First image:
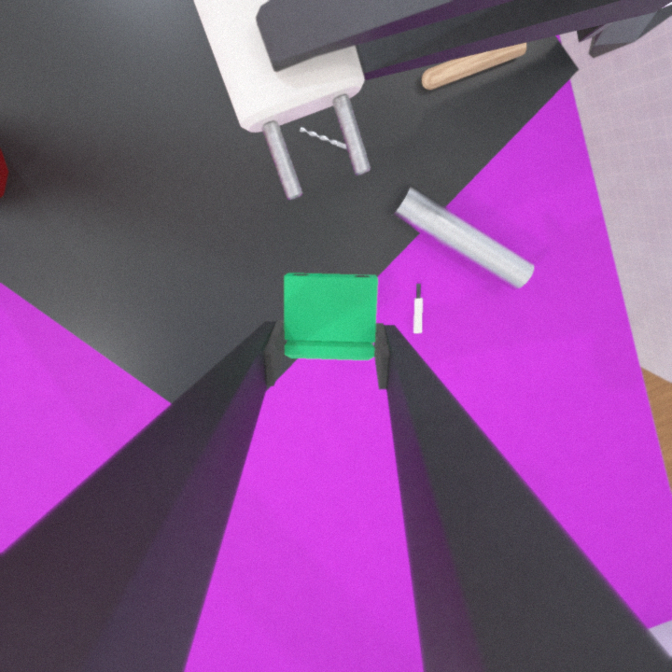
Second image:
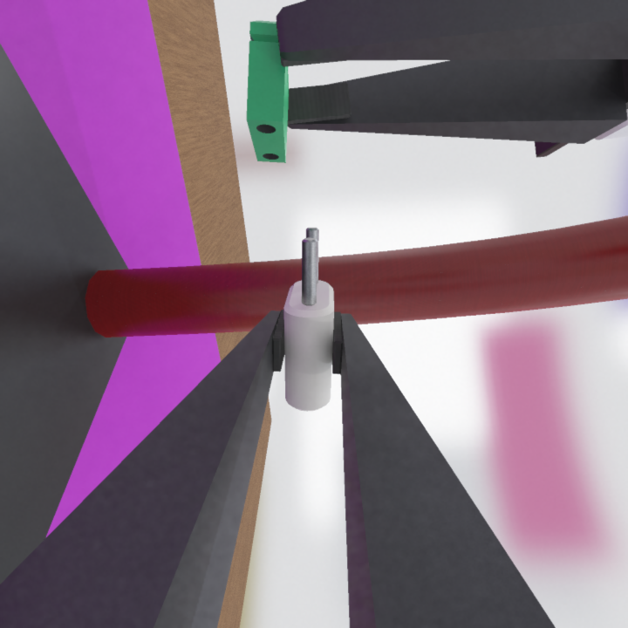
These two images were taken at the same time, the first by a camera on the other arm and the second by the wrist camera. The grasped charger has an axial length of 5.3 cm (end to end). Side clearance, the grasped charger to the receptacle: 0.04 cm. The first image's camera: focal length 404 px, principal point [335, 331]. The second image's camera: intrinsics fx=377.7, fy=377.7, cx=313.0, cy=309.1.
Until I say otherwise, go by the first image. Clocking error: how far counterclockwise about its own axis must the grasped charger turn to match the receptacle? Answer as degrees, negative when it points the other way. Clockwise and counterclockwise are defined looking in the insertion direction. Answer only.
-4
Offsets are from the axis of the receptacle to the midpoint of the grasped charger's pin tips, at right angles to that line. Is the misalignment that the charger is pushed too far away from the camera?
No
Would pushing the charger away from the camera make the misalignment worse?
No
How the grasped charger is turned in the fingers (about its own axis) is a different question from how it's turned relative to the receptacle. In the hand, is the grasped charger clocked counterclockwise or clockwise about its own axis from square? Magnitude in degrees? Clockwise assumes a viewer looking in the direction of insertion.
0 deg
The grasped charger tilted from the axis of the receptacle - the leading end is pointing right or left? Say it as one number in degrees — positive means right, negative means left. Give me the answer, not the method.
20
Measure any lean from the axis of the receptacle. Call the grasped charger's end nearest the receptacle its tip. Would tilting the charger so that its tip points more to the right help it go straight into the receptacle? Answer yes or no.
no
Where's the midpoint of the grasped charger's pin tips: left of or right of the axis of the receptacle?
left
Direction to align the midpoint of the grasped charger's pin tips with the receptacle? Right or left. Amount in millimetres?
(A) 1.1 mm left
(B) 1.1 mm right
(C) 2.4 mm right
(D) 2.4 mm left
B
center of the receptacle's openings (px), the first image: [331, 275]
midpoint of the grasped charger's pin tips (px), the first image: [329, 185]
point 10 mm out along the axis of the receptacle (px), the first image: [332, 242]
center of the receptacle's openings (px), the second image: [268, 144]
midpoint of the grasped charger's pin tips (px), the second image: [311, 232]
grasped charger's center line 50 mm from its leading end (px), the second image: [309, 378]
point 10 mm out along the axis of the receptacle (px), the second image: [267, 178]
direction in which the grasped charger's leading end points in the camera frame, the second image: [0.02, -0.93, -0.36]
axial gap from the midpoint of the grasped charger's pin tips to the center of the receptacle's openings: 25.3 mm
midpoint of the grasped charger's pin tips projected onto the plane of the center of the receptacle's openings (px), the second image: [314, 147]
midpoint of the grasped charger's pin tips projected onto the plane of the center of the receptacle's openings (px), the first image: [327, 280]
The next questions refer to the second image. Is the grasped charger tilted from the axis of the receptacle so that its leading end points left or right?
left
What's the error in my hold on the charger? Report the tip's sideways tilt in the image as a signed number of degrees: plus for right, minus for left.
-3°
